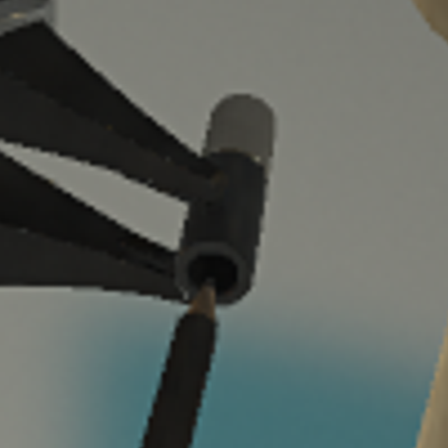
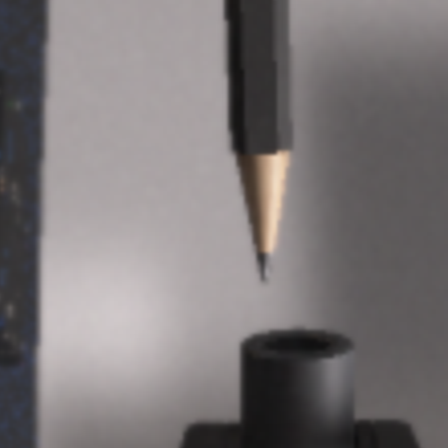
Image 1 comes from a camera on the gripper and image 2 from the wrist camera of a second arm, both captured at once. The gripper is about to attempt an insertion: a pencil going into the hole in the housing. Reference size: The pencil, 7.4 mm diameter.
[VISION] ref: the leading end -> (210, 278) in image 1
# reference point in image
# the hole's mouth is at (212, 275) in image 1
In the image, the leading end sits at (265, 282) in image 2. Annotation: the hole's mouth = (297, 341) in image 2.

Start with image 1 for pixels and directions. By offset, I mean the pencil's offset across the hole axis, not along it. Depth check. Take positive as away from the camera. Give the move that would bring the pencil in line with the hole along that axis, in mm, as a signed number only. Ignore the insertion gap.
+3.8

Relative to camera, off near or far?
Near
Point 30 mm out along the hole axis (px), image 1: (192, 374)
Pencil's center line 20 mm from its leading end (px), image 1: (193, 343)
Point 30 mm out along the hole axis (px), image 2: (294, 93)
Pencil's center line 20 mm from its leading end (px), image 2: (260, 116)
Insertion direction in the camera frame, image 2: [0.03, 0.94, 0.34]
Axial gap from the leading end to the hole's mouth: 7.4 mm
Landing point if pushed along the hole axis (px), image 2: (265, 342)
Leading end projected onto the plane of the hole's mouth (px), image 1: (215, 256)

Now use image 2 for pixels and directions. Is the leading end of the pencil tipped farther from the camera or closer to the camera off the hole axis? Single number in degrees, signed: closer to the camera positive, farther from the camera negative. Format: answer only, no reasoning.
-1.4
